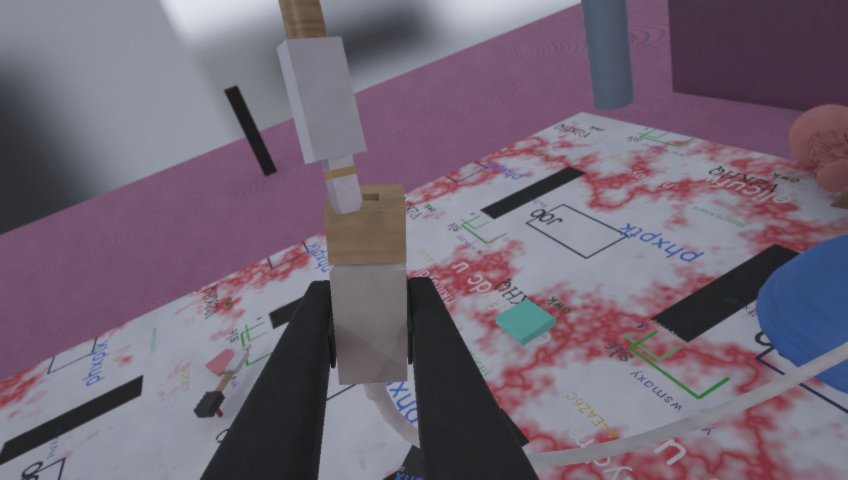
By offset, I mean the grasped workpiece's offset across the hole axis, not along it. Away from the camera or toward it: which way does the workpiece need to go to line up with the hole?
away
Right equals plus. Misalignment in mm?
-2.6 mm
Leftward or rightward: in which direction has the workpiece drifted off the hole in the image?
Leftward
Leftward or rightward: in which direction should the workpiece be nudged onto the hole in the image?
Rightward
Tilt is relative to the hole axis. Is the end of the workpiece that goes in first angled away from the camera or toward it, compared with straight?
toward
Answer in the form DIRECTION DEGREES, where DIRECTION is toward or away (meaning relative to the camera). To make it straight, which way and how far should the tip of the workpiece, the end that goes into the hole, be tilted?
away 19.7
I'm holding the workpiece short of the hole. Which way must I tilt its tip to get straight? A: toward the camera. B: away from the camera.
B
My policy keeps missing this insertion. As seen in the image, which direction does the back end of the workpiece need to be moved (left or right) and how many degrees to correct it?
Right, 9.8 degrees
